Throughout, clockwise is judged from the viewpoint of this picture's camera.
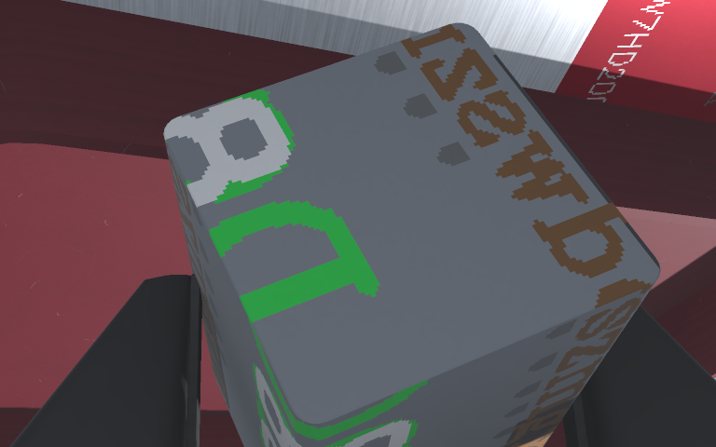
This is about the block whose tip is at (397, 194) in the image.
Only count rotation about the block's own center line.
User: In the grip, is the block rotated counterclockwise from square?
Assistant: yes
